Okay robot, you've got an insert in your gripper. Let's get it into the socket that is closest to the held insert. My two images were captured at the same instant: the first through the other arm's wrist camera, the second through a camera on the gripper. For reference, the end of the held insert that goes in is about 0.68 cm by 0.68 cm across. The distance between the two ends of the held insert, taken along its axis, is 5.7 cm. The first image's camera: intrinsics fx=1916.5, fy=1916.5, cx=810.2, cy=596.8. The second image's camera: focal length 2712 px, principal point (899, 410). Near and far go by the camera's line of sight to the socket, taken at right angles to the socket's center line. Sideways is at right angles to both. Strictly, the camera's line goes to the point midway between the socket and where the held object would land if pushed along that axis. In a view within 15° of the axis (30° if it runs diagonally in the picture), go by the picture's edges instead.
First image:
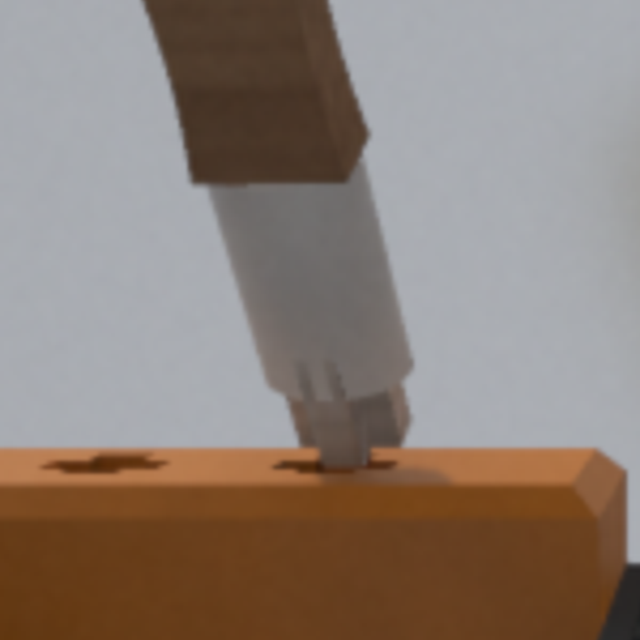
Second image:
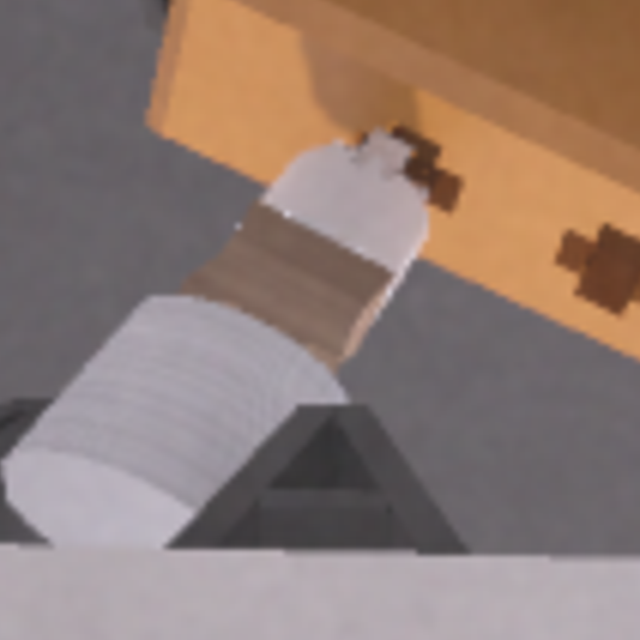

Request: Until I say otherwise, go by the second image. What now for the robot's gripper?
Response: Tilt the insert's rear end 28.7 degrees away from the camera, pivoting on its tip. Twist it 5.2 degrees counterclockwise, as seen from its rear end. Move the insert 1.4 mm right. Then push it straight in.
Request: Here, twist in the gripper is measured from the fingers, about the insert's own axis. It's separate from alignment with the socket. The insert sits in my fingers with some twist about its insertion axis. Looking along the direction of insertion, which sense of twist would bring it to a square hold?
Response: Counterclockwise
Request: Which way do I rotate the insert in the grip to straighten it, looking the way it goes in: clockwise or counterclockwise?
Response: counterclockwise
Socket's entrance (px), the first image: (336, 464)
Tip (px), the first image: (357, 436)
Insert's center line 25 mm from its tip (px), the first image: (259, 78)
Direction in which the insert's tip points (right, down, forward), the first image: [0.06, 0.75, 0.66]
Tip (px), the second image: (373, 180)
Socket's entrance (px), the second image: (404, 172)
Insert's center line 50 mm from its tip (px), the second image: (165, 468)
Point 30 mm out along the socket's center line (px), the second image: (202, 499)
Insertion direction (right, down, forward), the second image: [0.27, -0.69, 0.67]
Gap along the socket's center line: 1.8 mm
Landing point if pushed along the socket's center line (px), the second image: (384, 163)
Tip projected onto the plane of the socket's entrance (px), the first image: (359, 464)
